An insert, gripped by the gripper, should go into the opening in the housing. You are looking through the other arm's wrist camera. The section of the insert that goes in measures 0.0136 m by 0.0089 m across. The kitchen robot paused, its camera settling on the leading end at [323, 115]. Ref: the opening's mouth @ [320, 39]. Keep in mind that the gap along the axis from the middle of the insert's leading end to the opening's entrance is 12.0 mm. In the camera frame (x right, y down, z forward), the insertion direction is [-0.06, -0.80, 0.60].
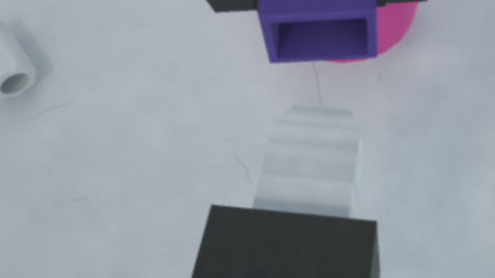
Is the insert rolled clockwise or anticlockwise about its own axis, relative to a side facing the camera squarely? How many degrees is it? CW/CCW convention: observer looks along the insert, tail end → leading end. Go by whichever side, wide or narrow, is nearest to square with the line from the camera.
Anticlockwise, 10 deg
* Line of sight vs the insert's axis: 60 deg
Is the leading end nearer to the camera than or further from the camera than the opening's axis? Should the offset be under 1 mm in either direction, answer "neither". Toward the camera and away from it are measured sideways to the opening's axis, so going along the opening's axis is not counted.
Further
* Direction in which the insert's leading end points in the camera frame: [0.11, -0.76, 0.63]
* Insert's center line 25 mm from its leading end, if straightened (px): [326, 276]
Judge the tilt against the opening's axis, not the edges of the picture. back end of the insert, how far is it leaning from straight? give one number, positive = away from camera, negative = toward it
-2°
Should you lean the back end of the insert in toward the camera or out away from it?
away
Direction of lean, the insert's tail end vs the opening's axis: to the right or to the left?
Left
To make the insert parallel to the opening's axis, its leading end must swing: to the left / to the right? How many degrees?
Left, 10 deg
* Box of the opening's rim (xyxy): [269, 17, 368, 59]
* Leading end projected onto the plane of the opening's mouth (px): [322, 52]
